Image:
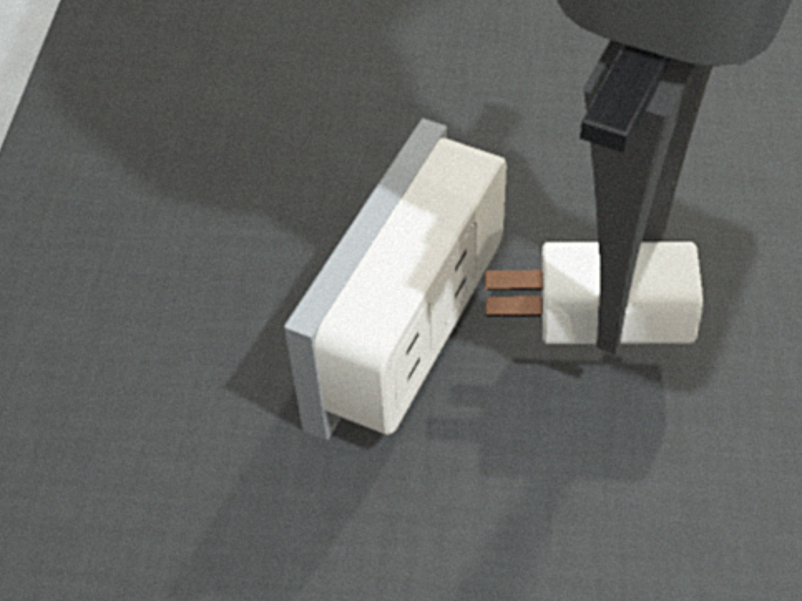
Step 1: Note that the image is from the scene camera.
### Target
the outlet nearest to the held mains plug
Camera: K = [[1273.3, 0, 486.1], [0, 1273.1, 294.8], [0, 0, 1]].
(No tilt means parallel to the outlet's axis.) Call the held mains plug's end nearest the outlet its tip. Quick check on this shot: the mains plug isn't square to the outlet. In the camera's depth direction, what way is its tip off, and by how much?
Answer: Toward the camera, 12.1°

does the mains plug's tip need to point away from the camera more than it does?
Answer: yes

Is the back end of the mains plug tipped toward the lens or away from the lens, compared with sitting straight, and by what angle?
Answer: Away from the lens, 12.1°

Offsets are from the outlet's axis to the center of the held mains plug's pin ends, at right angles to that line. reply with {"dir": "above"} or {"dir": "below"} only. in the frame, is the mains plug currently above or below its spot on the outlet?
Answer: {"dir": "below"}

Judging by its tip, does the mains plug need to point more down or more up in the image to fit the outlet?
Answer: up

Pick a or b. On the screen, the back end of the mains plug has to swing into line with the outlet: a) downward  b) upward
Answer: a

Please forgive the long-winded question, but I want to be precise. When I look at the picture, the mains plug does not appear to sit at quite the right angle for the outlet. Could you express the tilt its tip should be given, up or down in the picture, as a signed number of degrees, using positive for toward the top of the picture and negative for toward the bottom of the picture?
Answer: +20.3°

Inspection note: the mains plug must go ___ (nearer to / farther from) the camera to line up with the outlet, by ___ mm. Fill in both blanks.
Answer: Nearer to, 4 mm
